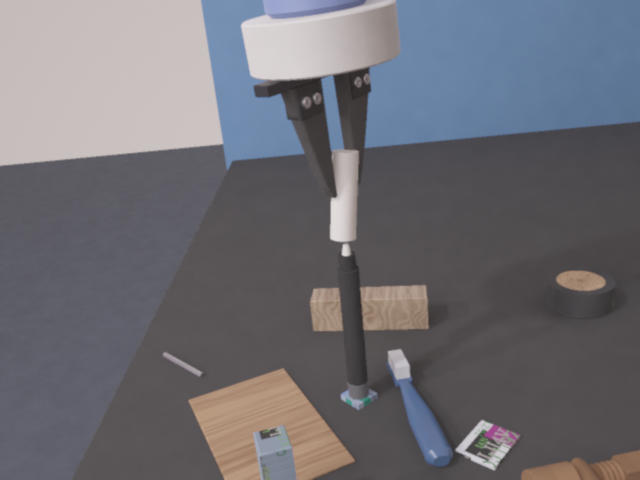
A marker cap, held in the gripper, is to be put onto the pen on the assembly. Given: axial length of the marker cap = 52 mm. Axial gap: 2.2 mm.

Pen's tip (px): (345, 244)
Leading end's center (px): (343, 238)
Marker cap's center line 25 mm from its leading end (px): (344, 197)
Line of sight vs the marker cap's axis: 75°
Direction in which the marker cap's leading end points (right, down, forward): [-0.02, 0.97, 0.26]
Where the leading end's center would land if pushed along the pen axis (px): (343, 242)
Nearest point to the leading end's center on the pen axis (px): (345, 241)
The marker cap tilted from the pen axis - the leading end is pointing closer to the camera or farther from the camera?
Closer
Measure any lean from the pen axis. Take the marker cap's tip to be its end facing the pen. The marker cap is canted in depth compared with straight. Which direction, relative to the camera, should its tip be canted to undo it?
Away from the camera
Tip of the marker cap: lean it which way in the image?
Right
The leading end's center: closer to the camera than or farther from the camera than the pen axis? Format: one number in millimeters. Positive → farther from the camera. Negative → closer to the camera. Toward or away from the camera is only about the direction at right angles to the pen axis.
+4.4
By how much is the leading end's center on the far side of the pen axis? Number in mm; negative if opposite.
+4.4
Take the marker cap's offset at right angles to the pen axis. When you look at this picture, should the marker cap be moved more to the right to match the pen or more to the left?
right
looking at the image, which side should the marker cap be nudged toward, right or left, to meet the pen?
right
